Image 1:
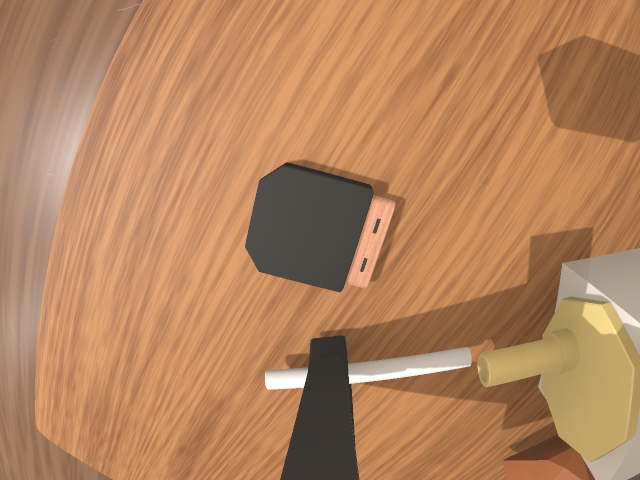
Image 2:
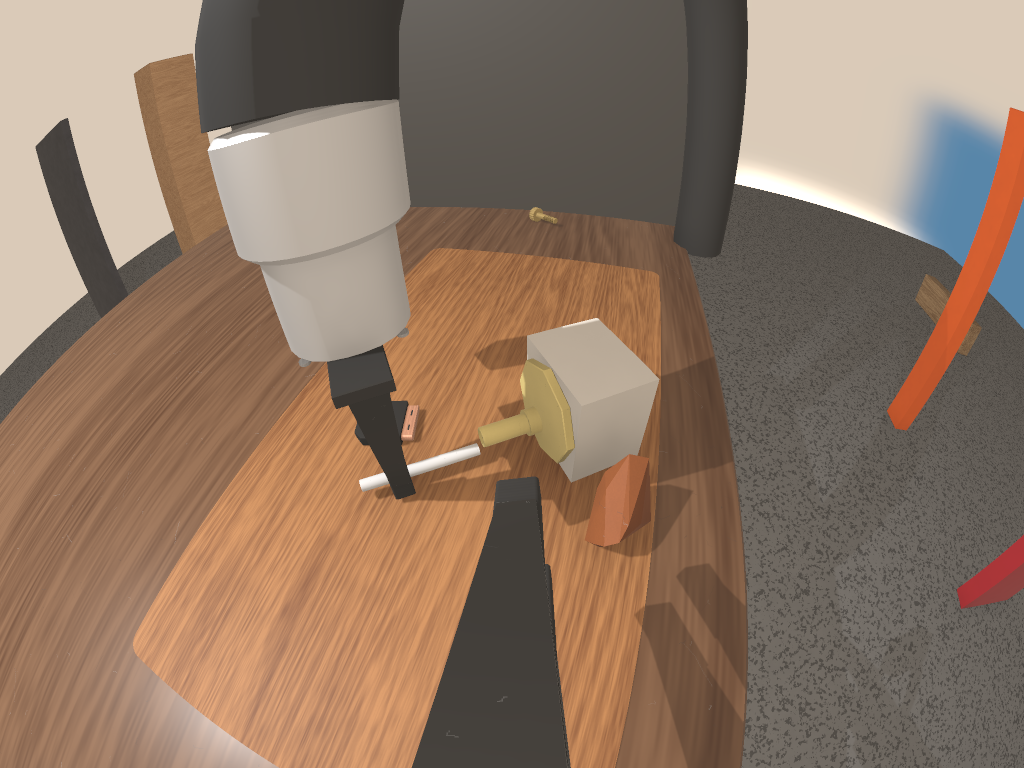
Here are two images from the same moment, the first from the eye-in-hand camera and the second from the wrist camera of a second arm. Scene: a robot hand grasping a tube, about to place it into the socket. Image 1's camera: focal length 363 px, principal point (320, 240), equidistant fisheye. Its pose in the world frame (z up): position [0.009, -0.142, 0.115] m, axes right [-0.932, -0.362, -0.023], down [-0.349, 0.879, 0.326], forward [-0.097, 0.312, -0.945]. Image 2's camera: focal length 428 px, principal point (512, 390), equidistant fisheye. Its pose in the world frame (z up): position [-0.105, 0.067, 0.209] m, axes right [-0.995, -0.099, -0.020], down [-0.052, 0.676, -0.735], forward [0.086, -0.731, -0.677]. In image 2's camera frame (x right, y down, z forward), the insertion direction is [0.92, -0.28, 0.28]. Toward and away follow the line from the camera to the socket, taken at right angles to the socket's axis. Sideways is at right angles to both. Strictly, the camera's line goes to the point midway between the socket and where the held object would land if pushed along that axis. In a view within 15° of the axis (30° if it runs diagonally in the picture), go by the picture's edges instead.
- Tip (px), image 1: (468, 356)
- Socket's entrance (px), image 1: (483, 370)
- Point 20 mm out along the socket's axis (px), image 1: (426, 380)
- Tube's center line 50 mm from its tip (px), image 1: (327, 375)
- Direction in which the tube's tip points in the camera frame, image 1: [0.99, -0.12, -0.06]
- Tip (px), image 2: (478, 448)
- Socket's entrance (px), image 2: (481, 437)
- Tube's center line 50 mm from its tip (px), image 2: (396, 475)
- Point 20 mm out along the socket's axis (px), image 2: (447, 448)
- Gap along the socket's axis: 0.0025 m
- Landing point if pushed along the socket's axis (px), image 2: (482, 447)
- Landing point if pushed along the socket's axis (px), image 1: (474, 355)
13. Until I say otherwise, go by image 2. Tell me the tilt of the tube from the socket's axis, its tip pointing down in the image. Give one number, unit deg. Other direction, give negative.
0
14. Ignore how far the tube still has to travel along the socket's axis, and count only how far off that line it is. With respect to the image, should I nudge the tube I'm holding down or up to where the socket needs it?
up
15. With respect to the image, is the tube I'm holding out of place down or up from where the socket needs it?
down
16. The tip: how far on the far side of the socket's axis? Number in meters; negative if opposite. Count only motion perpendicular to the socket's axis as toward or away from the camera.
+0.0067
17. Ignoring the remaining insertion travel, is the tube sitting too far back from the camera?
Yes.
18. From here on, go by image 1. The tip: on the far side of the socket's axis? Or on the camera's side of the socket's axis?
Far side
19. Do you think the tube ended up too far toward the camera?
No
